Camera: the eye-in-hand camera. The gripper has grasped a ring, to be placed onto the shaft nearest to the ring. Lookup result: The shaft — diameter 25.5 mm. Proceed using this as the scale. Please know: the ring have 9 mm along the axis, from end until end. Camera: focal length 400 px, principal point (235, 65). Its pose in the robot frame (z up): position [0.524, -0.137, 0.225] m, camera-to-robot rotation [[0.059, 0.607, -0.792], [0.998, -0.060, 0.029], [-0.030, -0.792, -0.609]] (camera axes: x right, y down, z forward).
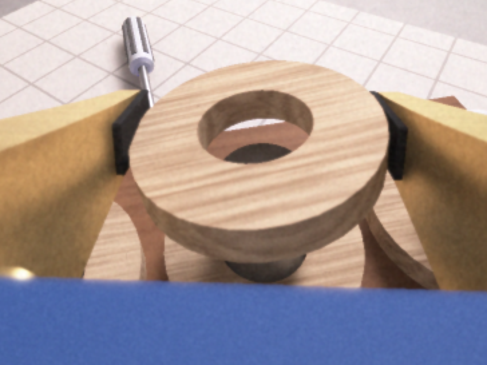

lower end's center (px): (259, 153)
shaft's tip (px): (263, 181)
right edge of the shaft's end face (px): (314, 182)
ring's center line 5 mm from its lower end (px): (256, 137)
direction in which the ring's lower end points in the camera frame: [0.14, 0.86, 0.49]
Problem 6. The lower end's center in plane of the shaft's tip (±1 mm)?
no
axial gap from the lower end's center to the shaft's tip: 9.9 mm
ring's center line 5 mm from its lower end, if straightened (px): (259, 139)
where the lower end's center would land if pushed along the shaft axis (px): (258, 178)
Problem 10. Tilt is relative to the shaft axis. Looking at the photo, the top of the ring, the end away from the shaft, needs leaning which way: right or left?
right
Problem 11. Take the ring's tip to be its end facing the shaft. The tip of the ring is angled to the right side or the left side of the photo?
It is angled to the right side.
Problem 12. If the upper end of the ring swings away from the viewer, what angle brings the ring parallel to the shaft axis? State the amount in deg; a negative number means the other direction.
-8
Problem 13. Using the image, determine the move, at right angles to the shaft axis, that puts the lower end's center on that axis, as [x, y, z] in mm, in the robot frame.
[0.9, 1.2, 0.0]
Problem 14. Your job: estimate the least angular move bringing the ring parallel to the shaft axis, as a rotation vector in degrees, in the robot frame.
[-6, 8, 0]
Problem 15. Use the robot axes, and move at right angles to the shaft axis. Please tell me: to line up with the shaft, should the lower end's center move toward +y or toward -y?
+y
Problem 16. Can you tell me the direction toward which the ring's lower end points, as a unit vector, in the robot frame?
[0.15, 0.10, -0.98]
